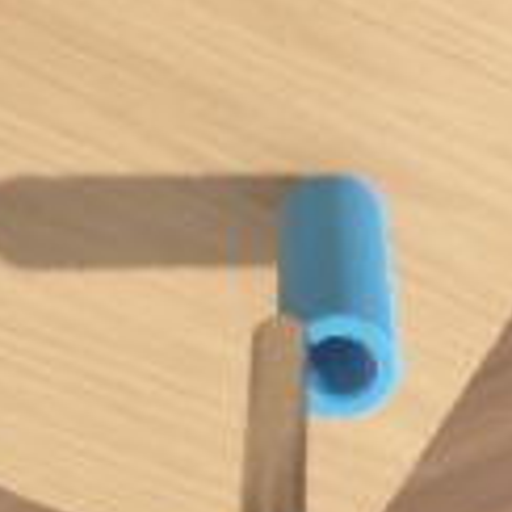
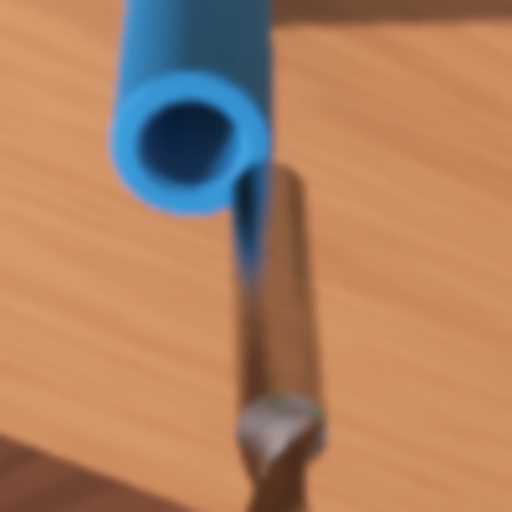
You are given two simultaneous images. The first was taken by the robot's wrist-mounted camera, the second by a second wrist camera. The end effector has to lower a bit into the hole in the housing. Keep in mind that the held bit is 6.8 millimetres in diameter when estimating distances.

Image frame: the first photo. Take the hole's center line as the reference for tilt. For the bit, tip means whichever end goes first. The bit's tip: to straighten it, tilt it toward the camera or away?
Away, by 2.1°.
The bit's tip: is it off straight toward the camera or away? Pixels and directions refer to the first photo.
Toward, by 2.1°.
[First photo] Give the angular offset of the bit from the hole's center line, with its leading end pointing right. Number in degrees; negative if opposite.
1.4
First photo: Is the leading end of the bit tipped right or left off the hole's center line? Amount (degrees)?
Right, 1.4 degrees
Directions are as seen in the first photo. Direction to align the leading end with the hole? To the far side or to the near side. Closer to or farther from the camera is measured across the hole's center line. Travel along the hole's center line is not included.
Far side
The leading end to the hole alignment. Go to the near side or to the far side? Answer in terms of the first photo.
Far side
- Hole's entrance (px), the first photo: (336, 369)
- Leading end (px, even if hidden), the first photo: (280, 337)
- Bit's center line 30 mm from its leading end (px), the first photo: (272, 496)
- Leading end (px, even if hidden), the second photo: (268, 192)
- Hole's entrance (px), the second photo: (191, 146)
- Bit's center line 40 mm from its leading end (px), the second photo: (283, 447)
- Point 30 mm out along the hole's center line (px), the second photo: (182, 336)
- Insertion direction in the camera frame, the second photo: [-0.02, -0.44, 0.90]
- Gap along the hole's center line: 0.3 mm
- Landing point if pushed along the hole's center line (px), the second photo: (268, 191)
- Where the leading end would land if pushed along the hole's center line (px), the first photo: (280, 336)
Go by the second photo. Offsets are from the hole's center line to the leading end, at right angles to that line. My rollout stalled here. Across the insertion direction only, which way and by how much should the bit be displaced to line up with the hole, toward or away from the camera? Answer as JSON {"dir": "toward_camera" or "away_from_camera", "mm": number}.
{"dir": "toward_camera", "mm": 4.2}
